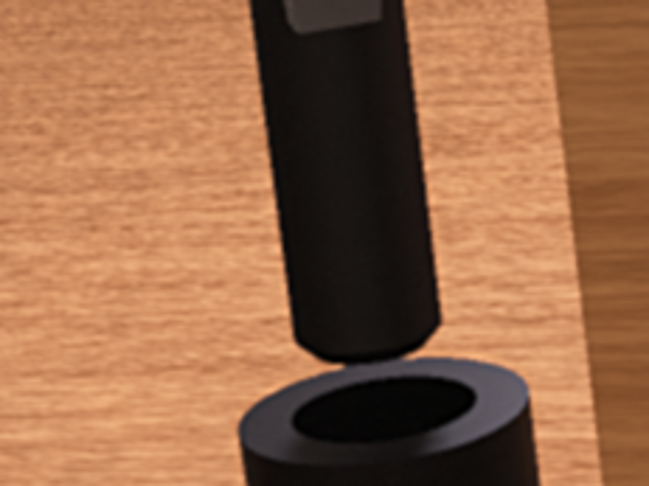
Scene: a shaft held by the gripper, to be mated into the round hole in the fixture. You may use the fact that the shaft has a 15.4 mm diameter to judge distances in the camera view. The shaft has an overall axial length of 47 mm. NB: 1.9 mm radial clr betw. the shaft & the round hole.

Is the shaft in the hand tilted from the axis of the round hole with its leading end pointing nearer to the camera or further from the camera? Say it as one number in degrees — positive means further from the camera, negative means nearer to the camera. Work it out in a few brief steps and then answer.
If it were straight, the shaft would be seen about 71° from end-on
It's seen about 73° from end-on
Its tail end leans 73 - 71 = 2° further from the camera, so its leading end points nearer to the camera
Final answer: -2
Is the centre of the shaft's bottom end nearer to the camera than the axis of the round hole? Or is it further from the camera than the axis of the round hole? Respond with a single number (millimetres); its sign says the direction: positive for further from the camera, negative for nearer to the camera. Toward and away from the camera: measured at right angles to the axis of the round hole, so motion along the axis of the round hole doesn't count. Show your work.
Leading end at (370, 348), round hole at (384, 408)
Gap along the axis ≈ 5.0 mm
Pushed straight in, it lands at (376, 393)
Its miss has a component of 16.2 px further from the camera
Scale that way ≈ 3.32 px/mm
Offset = 16.2 / 3.32 = 4.9 mm
Final answer: 4.9
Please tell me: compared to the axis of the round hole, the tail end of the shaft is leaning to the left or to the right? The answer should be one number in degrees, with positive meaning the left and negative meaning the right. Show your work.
Leading end at (370, 348)
30 mm back along its center line: (335, 66)
If it were straight, that would be at (332, 69)
The difference has a component of 3.4 px to the right
At about 10.04 px/mm, that's 3.4 / 10.04 = 0.3 mm
Its tail end leans asin(0.3 / 30) = 1° that way, so its leading end points to the left
Final answer: -1
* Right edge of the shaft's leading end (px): (425, 341)
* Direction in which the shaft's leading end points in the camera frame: [0.08, 0.96, 0.26]
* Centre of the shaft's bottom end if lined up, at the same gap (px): (377, 363)
